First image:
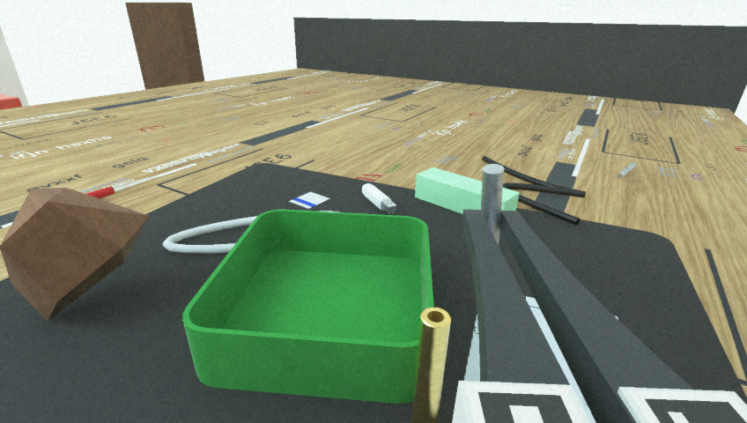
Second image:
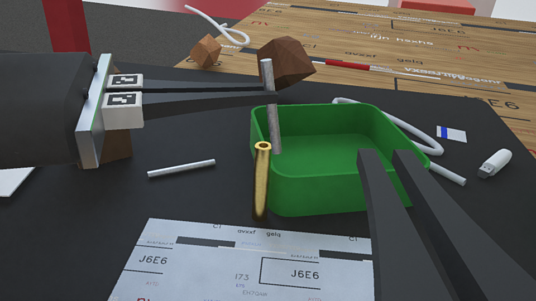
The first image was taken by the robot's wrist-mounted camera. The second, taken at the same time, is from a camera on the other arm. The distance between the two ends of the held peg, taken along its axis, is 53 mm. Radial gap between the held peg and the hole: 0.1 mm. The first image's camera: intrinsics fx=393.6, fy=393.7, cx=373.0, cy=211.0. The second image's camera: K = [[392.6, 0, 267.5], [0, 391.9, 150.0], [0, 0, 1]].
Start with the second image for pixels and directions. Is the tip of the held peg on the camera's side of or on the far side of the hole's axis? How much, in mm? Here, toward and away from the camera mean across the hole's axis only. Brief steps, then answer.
The second image: bottom at [276, 152], hole at [263, 145]
The first image: bottom at [485, 299], hole at [435, 316]
Let g be the gap along the axis, d the offset away from the second image's camera, and s the offset to the right in the second image
s ≈ 8.1 mm
In the second image it looks -3.4 mm out along the axis: 0.86 g + 0.5 d - 0.01 s = -3.4
In the first image it looks 16.7 mm across the axis (right is positive): -0.99 d + 0.11 s = 16.7
Solving: g = 5.4 mm, d = -16.0 mm
Answer: camera's side, 16.0 mm
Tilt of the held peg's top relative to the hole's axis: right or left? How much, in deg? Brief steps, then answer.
Bottom at [276, 152]
50 mm back along its center line: [266, 65]
If it were straight, that would be at [283, 67]
The difference has a component of 17.2 px left
At about 1.96 px/mm, that's 17.2 / 1.96 = 8.8 mm
Its top leans asin(8.8 / 50) = 10° that way, so its bottom points right
Answer: left, 10°
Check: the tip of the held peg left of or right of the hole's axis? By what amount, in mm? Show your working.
Bottom at [276, 152], hole at [263, 145]
Gap along the axis ≈ 5.5 mm
Pushed straight in, it lands at [276, 160]
Its miss has a component of 13.7 px right
Scale that way ≈ 1.68 px/mm
Offset = 13.7 / 1.68 = 8.2 mm
Answer: right, 8.2 mm
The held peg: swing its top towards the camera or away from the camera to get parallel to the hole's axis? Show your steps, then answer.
Bottom at [276, 152]
50 mm back along its center line: [266, 65]
If it were straight, that would be at [283, 67]
The difference has a component of 2.8 px away from the camera
At about 0.65 px/mm, that's 2.8 / 0.65 = 4.3 mm
Its top leans asin(4.3 / 50) = 5° that way, so its bottom points towards the camera
Answer: towards
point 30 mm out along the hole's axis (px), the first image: [443, 243]
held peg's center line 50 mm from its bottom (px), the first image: [492, 177]
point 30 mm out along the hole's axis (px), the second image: [266, 100]
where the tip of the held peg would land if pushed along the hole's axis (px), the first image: [483, 312]
